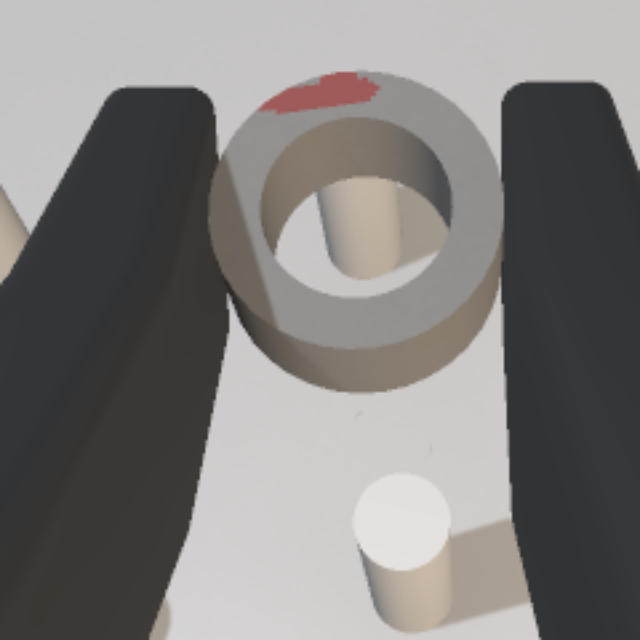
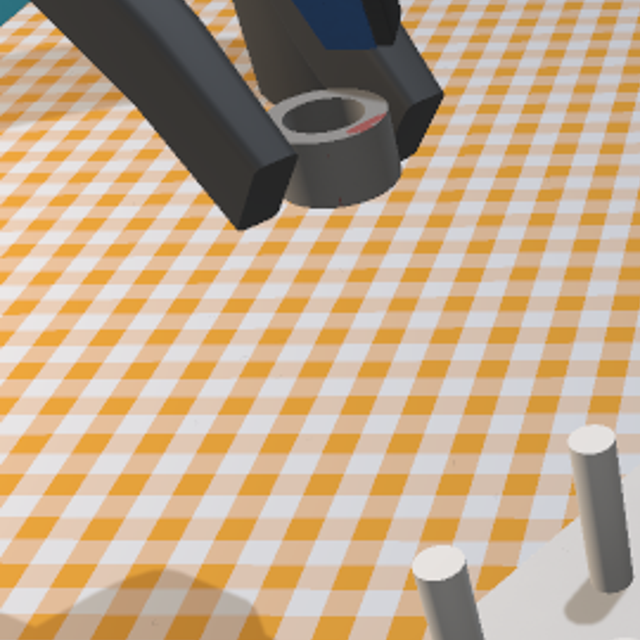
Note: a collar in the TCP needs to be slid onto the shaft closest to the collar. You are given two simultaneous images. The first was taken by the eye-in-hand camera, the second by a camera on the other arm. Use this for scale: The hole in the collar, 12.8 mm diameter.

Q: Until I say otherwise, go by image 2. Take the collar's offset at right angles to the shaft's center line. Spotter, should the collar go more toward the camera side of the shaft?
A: No

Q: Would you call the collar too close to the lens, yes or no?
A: Yes

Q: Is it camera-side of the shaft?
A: Yes.
